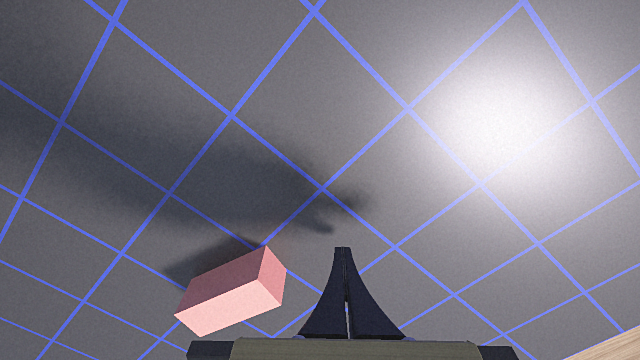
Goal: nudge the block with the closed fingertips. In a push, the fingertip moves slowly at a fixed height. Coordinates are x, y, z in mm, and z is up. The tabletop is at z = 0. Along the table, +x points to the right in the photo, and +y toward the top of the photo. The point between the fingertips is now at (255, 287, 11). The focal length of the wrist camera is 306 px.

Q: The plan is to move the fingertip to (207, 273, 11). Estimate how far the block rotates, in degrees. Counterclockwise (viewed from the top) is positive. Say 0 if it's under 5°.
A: 14

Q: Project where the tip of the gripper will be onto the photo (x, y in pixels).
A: (248, 269)

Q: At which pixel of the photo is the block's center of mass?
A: (233, 291)
